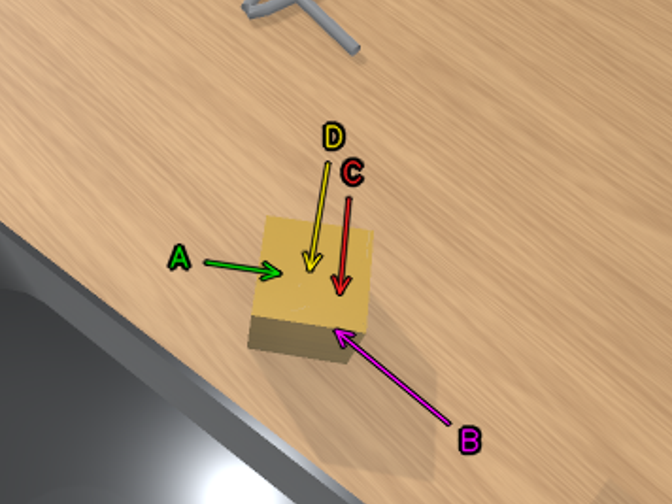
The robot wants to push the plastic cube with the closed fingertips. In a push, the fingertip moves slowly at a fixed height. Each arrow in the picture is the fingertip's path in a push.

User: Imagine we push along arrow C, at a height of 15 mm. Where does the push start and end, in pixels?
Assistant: From [348, 198] to [339, 292]

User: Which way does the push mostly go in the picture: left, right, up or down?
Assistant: down

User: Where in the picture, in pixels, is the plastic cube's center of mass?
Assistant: [307, 292]

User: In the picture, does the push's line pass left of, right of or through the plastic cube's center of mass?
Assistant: Right of it

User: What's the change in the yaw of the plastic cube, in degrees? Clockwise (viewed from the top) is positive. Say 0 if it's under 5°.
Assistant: 39
